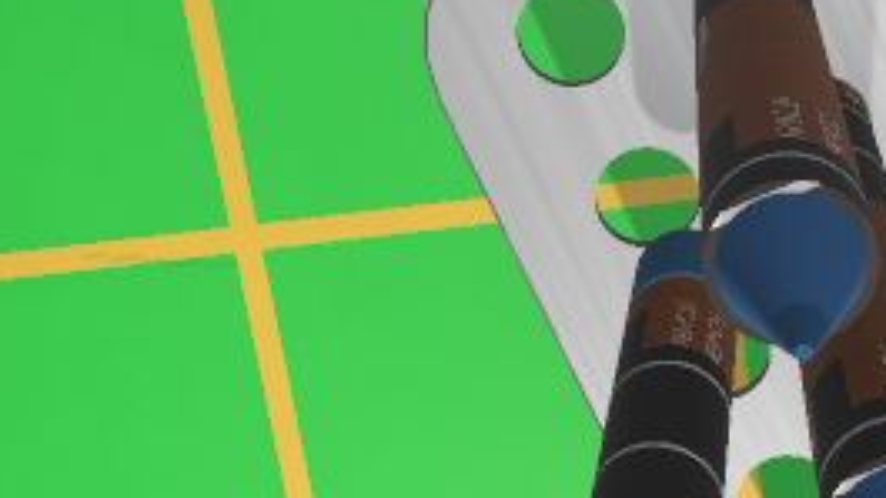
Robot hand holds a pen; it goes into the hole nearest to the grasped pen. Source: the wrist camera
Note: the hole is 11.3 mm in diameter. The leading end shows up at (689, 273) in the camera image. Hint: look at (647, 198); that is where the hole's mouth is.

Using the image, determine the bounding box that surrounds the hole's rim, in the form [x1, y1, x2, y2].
[594, 147, 700, 248]

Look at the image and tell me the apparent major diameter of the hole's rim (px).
106 px

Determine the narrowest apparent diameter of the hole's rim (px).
100 px

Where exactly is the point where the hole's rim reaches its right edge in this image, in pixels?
(700, 198)

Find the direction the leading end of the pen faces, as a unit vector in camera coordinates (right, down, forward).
[0.10, -0.42, 0.90]

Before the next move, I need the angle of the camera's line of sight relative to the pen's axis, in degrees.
25 degrees

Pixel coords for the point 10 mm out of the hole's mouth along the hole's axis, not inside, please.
(646, 229)

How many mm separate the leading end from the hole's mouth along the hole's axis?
11 mm

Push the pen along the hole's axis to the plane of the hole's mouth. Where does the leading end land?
(688, 236)

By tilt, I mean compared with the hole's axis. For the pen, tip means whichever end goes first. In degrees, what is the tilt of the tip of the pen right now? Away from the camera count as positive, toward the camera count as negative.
-4°

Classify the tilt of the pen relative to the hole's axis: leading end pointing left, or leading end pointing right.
right

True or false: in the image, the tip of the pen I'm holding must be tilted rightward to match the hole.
False

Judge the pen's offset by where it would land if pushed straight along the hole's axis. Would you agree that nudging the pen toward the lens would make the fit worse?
No

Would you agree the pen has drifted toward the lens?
No

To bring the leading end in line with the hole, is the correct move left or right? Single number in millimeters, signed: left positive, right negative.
+4

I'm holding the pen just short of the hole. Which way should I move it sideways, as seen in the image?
Left.

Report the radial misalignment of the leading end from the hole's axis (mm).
6 mm
